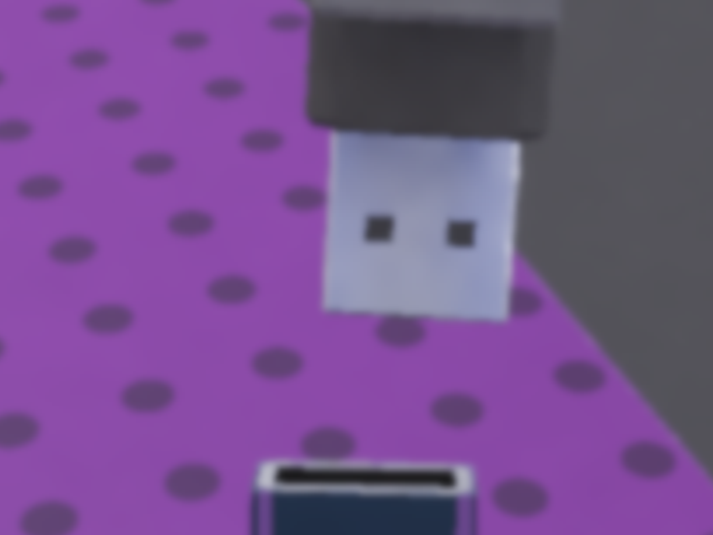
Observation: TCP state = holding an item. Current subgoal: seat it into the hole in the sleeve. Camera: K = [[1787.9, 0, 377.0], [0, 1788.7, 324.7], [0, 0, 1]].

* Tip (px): [414, 312]
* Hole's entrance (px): [365, 477]
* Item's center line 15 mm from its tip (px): [428, 84]
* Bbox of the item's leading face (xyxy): [322, 301, 506, 323]
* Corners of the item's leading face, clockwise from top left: [325, 301], [502, 312], [506, 323], [322, 312]
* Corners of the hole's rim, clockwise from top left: [276, 466], [456, 469], [458, 489], [271, 485]
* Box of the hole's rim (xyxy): [271, 466, 458, 489]
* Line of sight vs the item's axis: 80.3°
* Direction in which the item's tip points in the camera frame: [-0.06, 0.98, 0.18]
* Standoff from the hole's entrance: 11.4 mm
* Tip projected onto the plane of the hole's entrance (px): [410, 478]

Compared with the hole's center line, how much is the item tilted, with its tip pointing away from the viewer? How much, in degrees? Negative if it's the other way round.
-0.7

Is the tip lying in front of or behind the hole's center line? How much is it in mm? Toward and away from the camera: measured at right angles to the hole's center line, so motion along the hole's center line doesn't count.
0.0 mm

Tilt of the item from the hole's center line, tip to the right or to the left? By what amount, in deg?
Left, 2.2°

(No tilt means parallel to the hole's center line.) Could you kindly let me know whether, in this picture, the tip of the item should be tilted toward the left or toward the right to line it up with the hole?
The tip should be tilted toward the right.
